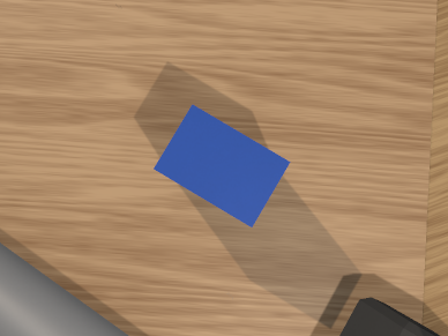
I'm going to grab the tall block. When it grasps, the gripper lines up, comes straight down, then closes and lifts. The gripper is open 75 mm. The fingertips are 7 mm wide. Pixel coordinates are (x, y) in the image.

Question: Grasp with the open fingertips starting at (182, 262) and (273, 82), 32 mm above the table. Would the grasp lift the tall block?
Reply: Yes
